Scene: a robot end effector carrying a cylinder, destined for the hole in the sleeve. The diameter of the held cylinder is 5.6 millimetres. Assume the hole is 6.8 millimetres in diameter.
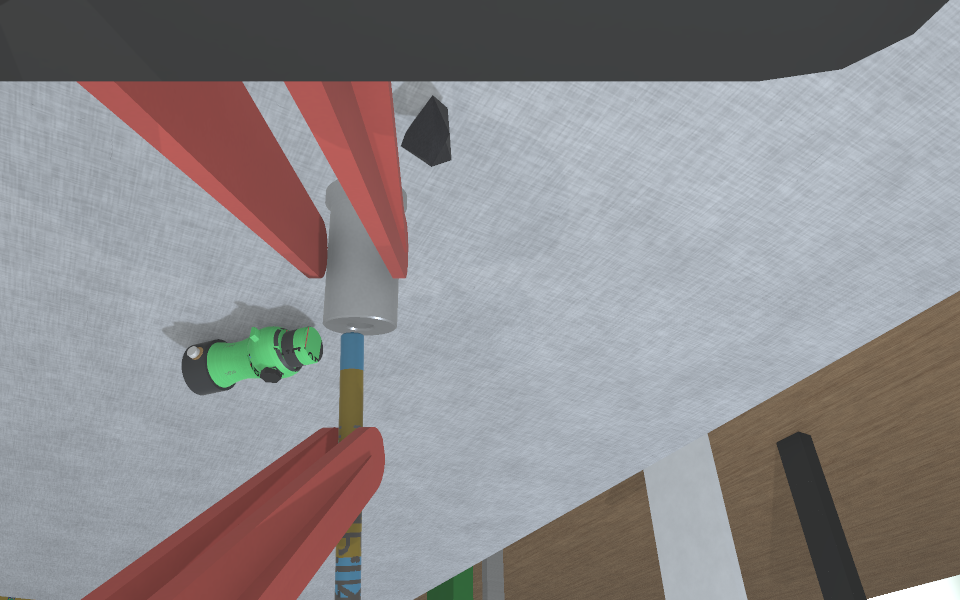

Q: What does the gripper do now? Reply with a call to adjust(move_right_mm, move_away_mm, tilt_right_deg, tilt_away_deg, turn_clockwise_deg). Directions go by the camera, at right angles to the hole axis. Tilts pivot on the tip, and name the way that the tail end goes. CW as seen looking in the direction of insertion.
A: adjust(1.8, 3.3, -2, 1, 0)
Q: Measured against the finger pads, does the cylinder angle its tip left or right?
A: left
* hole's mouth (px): x=360, y=326
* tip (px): x=352, y=334
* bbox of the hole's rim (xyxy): [346, 323, 373, 330]
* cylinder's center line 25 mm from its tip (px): x=350, y=438
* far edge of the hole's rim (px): x=359, y=330
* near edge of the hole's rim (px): x=360, y=323
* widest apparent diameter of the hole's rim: 27 px
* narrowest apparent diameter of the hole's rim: 7 px
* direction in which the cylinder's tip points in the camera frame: [-0.04, -0.95, 0.31]
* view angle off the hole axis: 75°
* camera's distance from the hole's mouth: 17.2 cm
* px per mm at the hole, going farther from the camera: 1.0
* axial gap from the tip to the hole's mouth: 3.0 mm
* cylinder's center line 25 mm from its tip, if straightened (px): x=346, y=438
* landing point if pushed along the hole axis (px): x=353, y=322
